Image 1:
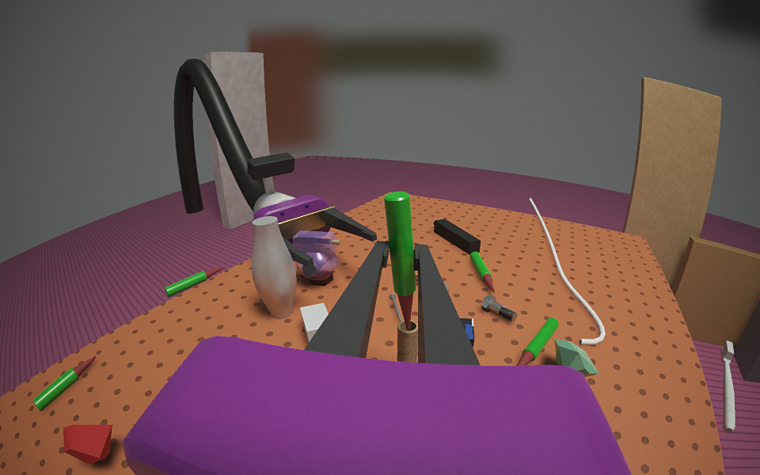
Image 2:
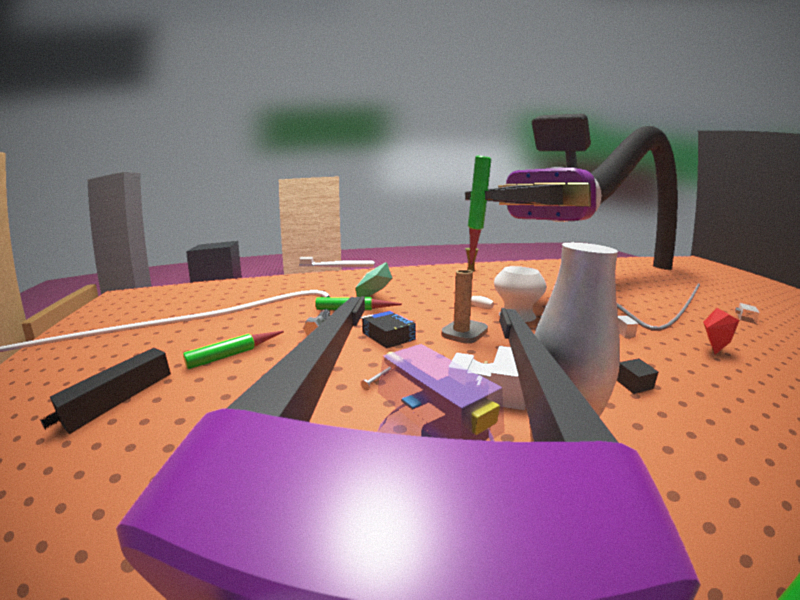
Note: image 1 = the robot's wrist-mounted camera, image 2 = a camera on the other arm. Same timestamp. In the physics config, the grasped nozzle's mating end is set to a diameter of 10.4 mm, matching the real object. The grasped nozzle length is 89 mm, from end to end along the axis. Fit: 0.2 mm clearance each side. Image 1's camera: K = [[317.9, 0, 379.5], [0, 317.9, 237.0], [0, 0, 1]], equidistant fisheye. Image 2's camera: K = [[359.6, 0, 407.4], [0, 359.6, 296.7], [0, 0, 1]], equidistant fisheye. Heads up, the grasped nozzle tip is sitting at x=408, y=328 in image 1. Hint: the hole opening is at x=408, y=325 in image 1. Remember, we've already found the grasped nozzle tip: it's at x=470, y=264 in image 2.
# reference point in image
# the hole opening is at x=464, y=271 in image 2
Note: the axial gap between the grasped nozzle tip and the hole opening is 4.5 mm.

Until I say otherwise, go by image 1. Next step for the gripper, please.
Tilt the grasped nozzle's tail end 5° to the right and 2° away from the viewer, pivoting on its lower end. Shift the grasped nozzle 8.3 mm away from the viewer. Then slide it straight in.
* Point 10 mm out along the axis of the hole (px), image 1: x=408, y=314
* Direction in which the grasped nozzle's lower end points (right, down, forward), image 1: [0.11, 0.90, 0.42]
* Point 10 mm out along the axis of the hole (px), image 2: x=464, y=259
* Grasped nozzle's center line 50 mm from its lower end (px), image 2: x=478, y=204
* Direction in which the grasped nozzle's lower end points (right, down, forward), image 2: [-0.08, 0.94, 0.33]
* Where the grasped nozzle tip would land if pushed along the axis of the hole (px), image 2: x=470, y=269
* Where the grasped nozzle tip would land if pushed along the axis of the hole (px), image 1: x=407, y=333
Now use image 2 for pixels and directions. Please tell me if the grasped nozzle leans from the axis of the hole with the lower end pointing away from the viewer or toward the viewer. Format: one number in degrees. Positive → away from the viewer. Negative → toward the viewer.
1
